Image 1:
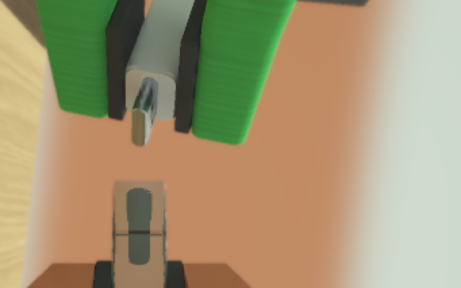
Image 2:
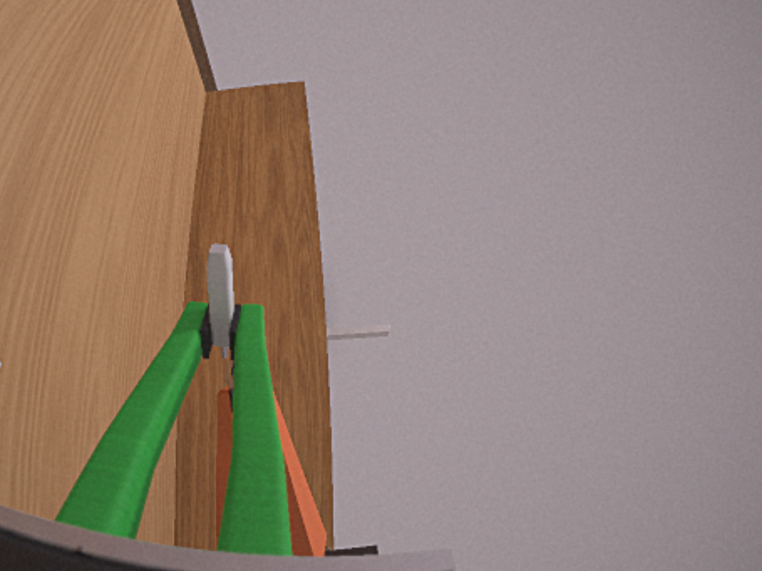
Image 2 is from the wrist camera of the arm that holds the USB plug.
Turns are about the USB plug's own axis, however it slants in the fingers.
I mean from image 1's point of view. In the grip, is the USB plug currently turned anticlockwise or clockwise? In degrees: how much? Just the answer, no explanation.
0.0°
